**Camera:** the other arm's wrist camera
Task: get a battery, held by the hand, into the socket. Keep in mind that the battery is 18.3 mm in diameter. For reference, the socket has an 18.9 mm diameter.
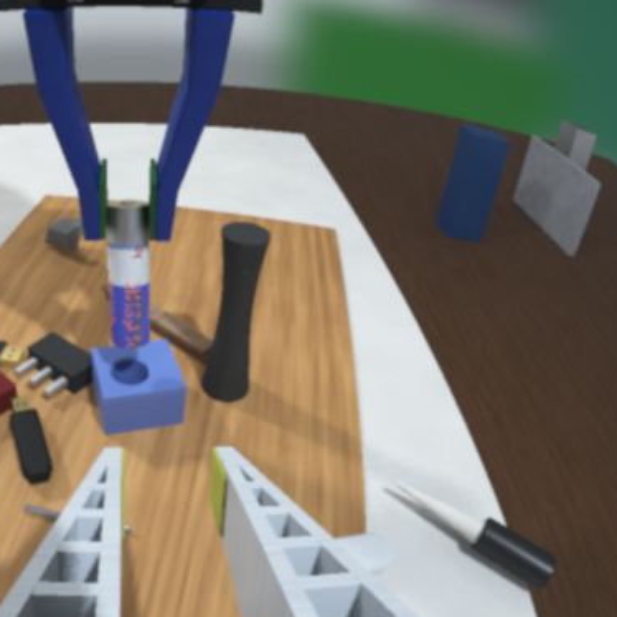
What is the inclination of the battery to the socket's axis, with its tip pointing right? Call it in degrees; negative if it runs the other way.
1

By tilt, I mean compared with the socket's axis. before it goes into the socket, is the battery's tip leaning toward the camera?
yes

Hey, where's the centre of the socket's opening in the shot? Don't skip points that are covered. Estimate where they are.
(130,370)

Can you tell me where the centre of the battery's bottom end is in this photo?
(130,340)

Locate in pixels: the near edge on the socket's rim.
(130,383)

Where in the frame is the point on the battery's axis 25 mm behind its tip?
(129,290)

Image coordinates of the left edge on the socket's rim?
(111,370)

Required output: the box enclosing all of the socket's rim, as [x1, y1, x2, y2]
[111, 358, 149, 383]

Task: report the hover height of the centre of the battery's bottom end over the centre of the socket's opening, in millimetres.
18.6

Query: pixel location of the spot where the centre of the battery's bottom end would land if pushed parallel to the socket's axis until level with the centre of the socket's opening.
(130,370)

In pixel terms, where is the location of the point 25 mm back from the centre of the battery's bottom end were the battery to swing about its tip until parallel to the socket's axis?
(130,295)
